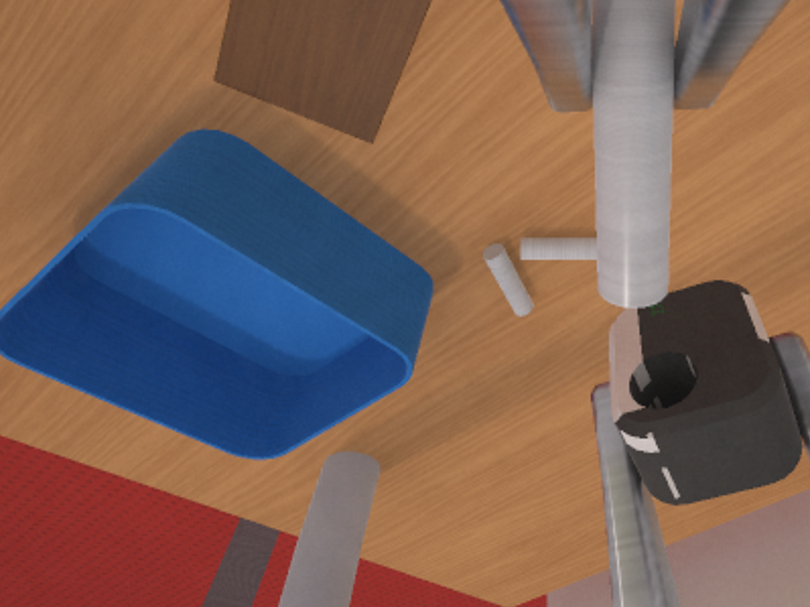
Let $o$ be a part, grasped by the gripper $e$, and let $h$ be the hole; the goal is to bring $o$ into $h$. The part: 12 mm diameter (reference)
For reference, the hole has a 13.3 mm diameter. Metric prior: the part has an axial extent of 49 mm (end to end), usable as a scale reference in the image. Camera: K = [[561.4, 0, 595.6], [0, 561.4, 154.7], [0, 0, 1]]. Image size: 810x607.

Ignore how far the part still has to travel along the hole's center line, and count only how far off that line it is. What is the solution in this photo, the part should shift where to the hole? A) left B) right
A

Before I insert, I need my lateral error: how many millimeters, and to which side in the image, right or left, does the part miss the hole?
1.4 mm, right

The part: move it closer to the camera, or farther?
Farther

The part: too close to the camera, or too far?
Too close

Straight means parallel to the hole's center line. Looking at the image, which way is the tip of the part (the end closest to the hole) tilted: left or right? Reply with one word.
left
